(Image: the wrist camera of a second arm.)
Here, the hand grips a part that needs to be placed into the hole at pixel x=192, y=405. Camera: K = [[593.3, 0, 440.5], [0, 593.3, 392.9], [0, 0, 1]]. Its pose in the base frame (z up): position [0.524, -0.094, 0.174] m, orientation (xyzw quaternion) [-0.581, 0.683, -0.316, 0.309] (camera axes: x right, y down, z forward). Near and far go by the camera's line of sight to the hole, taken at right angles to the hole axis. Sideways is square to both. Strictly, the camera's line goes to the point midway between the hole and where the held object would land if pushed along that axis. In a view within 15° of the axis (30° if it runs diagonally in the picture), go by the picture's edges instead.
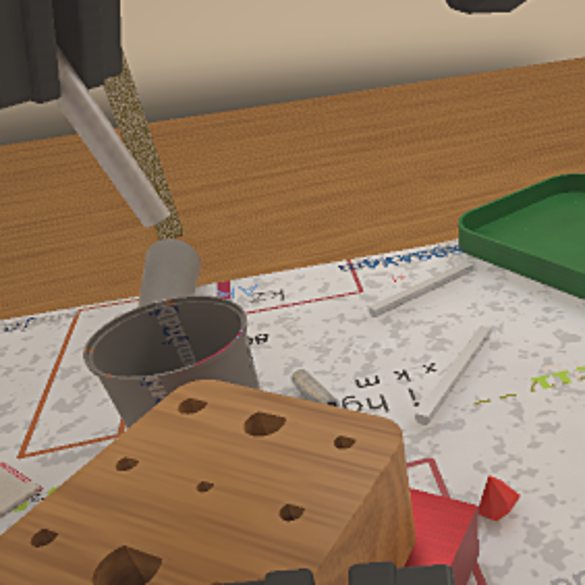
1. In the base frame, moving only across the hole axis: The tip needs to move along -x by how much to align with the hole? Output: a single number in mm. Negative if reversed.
+11.0

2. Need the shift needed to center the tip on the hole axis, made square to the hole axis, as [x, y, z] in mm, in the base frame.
[-11.0, 4.8, 0.0]

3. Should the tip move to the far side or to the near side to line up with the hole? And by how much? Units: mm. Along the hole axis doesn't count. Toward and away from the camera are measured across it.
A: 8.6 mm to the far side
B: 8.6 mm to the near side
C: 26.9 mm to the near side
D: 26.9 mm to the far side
B

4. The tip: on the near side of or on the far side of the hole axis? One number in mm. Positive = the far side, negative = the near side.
+8.6

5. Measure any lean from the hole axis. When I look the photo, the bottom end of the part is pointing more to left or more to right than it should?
right

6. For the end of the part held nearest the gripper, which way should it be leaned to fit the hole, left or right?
right

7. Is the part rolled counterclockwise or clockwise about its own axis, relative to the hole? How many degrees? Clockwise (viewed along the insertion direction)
Unclear from this view: somewhere between 22.0° clockwise and 10.0° counterclockwise. A closer look or another angle would help.

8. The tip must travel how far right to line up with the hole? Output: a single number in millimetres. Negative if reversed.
-8.4

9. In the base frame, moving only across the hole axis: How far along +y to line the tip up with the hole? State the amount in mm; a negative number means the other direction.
+4.8

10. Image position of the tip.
(157, 219)

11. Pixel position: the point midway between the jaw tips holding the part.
(49, 83)

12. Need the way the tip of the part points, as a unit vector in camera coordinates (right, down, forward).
[0.34, 0.72, 0.60]

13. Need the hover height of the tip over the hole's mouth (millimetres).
51.8

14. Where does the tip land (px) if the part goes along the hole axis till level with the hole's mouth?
(215, 381)
